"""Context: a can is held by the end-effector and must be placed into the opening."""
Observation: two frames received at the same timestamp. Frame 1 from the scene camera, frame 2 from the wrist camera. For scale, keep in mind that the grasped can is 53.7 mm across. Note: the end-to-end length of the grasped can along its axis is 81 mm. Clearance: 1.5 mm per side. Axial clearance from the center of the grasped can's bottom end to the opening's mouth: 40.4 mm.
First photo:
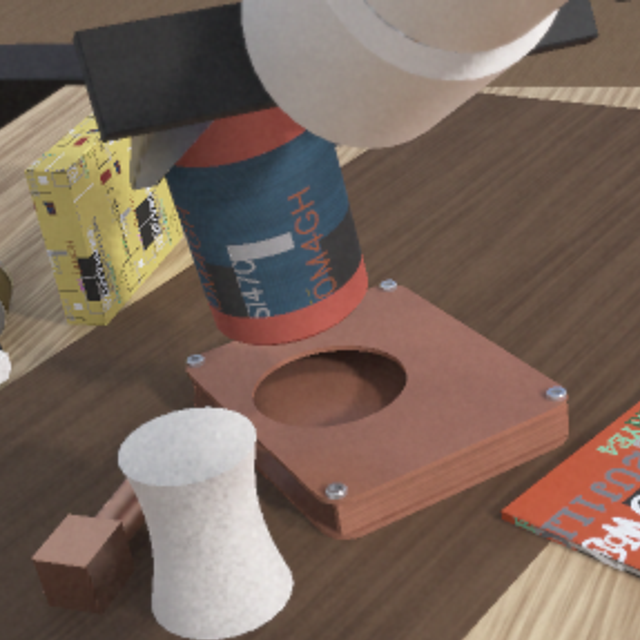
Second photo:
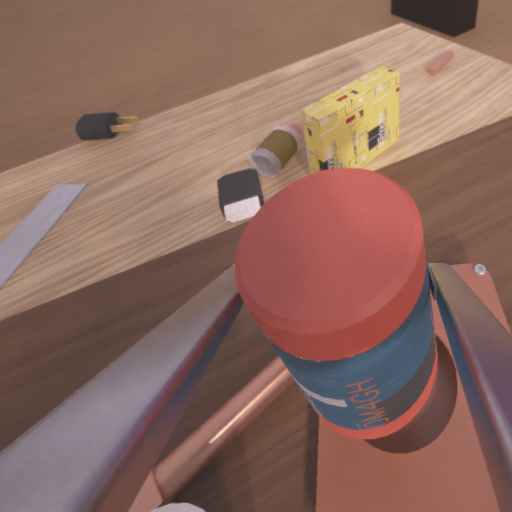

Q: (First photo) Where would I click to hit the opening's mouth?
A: (329, 384)
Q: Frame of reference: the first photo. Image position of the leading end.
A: (292, 302)
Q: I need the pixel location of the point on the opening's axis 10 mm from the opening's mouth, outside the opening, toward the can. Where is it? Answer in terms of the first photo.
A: (325, 360)
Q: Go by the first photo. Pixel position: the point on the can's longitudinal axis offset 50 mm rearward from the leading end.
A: (252, 168)
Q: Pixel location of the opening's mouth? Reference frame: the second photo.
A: (398, 376)
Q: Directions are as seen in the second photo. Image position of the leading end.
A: (371, 355)
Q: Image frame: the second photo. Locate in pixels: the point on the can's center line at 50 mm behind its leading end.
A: (348, 289)
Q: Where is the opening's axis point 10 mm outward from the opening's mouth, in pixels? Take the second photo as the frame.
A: (398, 366)
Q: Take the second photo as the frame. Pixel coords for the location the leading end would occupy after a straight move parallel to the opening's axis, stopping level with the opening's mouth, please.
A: (373, 396)
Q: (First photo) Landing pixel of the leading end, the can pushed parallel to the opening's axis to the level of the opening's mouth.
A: (309, 404)
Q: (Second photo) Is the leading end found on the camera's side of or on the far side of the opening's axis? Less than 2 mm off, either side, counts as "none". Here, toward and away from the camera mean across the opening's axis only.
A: Camera's side
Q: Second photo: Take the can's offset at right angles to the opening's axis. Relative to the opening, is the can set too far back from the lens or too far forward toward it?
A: Too far forward toward the lens, 8 mm.
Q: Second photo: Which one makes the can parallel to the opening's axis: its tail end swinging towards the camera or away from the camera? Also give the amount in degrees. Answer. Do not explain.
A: Away, 1°
